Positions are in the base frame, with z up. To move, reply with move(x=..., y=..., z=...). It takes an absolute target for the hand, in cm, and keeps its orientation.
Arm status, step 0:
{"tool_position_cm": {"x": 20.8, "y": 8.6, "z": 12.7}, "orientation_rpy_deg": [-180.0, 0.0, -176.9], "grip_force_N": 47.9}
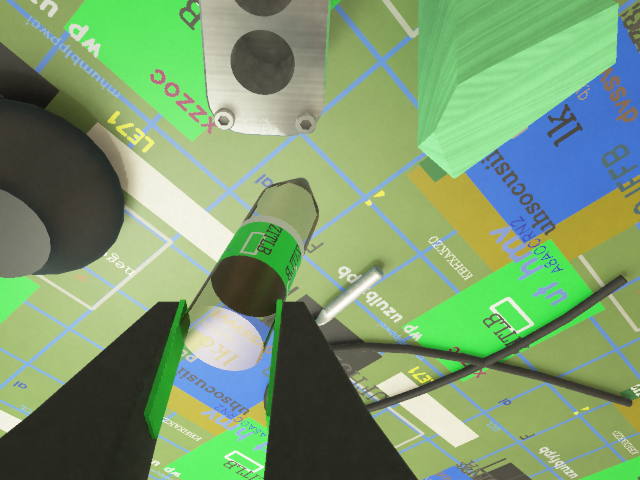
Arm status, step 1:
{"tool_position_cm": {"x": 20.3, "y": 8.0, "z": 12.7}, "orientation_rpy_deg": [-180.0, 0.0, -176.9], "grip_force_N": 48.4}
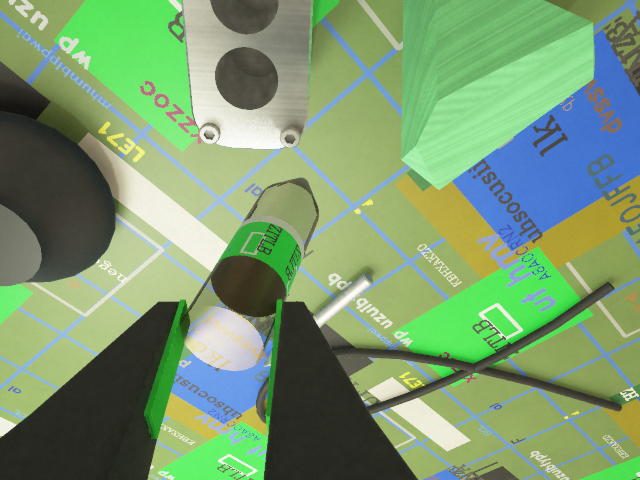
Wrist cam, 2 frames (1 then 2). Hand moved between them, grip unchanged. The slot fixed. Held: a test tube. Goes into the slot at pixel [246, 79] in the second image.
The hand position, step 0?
{"x": 20.8, "y": 8.6, "z": 12.7}
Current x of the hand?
20.3
